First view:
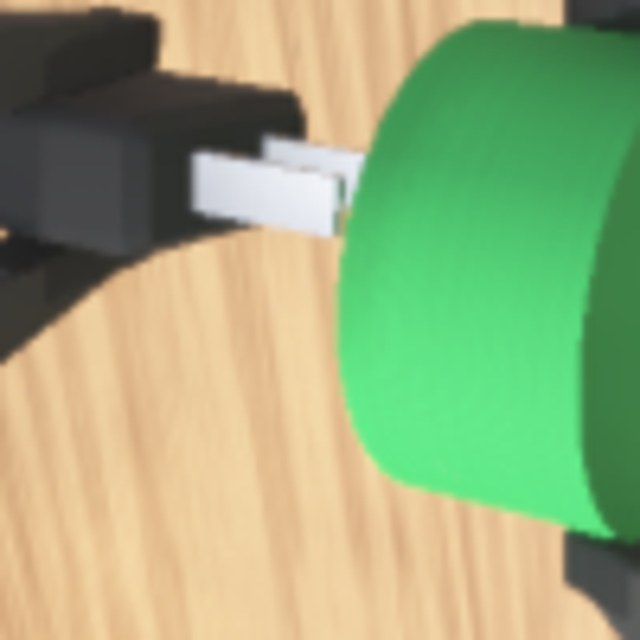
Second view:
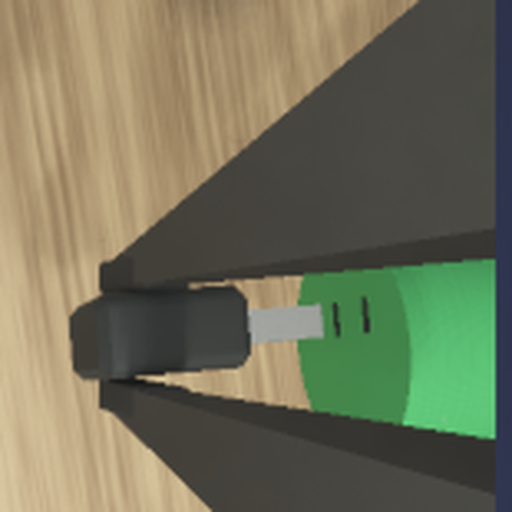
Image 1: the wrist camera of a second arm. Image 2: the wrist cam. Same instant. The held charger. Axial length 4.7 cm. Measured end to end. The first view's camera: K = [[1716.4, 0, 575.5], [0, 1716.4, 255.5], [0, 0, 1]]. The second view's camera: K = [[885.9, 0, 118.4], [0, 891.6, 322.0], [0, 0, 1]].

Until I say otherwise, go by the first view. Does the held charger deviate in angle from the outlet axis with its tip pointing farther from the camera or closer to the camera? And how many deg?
0°
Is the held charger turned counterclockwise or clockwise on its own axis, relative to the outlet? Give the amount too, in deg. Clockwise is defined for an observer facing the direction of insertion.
0°
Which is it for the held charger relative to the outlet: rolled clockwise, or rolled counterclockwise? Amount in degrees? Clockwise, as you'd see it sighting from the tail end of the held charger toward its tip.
0°
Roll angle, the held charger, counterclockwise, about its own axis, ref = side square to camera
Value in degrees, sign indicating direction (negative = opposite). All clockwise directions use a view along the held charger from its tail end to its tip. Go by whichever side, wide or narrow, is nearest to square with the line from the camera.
-14
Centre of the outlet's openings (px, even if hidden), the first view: (454, 207)
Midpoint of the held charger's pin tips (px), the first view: (375, 197)
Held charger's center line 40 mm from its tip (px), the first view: (77, 144)
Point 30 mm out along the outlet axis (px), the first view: (217, 165)
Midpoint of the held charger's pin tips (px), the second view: (308, 323)
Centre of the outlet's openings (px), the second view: (350, 317)
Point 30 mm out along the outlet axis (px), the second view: (213, 328)
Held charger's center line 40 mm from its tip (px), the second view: (118, 338)
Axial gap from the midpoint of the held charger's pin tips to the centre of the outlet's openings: 9.6 mm
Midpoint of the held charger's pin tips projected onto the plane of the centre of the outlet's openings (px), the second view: (350, 319)
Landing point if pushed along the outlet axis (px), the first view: (454, 211)
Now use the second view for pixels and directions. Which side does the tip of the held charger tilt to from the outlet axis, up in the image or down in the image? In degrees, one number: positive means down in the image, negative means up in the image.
0
